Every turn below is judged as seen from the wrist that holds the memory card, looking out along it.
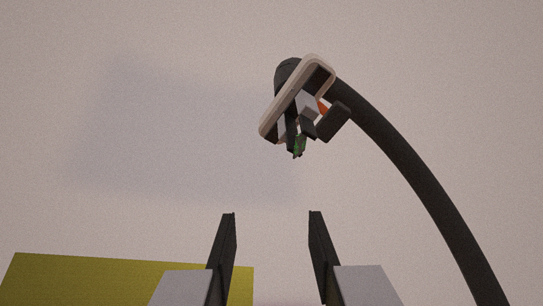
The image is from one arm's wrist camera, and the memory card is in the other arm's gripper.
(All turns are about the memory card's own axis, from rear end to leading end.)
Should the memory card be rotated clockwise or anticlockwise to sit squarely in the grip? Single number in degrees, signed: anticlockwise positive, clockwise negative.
30

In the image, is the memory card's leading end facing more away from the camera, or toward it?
Toward
